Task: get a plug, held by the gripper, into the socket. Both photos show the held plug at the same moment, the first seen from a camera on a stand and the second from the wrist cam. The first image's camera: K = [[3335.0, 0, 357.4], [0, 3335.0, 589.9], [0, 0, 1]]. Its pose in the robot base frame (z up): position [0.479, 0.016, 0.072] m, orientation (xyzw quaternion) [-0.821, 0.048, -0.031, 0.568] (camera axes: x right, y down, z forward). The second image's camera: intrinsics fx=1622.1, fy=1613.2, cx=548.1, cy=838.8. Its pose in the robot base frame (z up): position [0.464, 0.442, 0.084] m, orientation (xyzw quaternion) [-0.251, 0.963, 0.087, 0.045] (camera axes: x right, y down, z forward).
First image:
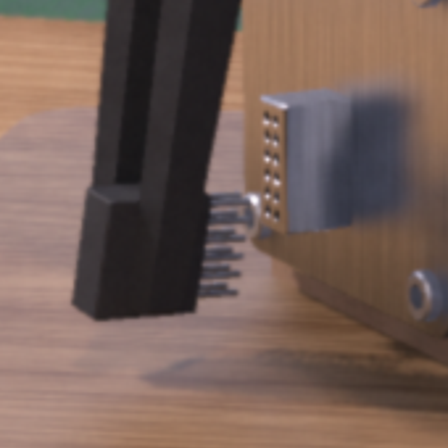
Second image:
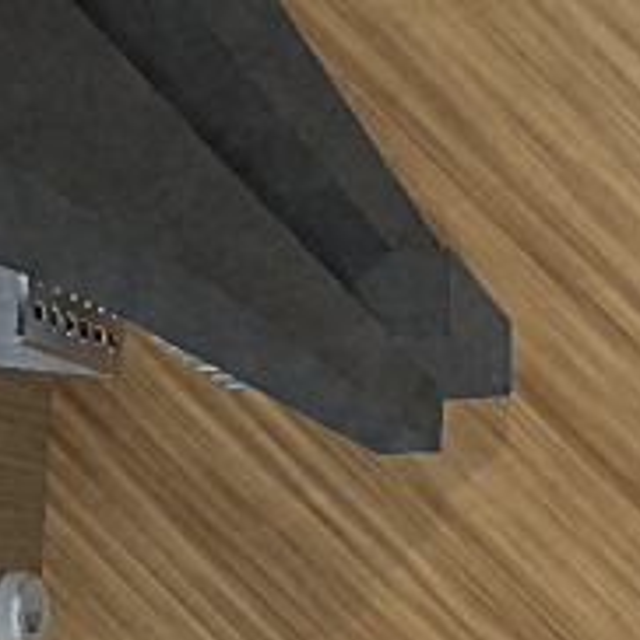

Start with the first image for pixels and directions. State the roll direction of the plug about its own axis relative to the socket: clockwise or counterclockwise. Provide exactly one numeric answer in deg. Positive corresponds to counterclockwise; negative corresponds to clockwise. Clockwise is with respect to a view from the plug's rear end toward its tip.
-8

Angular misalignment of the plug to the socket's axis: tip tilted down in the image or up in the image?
down

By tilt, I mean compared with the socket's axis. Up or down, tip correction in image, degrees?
Up 3°

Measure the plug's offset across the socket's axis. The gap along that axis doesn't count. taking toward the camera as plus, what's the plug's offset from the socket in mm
-3 mm

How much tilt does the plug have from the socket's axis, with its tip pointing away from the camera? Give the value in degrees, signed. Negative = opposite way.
+9

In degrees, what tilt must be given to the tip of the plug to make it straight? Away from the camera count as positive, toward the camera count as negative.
-9°
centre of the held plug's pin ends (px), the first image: [238, 243]
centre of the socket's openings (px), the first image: [271, 166]
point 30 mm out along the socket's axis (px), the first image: [63, 192]
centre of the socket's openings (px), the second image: [79, 310]
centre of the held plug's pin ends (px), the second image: [194, 345]
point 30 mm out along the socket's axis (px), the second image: [492, 351]
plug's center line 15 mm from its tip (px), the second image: [378, 333]
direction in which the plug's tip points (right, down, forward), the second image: [-0.97, -0.01, 0.22]
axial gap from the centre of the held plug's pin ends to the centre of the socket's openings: 5 mm
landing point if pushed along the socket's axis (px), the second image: [132, 338]
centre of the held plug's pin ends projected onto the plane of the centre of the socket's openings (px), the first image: [271, 239]

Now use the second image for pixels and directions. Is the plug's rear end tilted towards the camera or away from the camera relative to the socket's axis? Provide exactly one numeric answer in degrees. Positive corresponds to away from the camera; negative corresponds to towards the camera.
-5

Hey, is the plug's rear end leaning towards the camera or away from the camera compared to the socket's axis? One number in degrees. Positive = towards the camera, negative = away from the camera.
+5
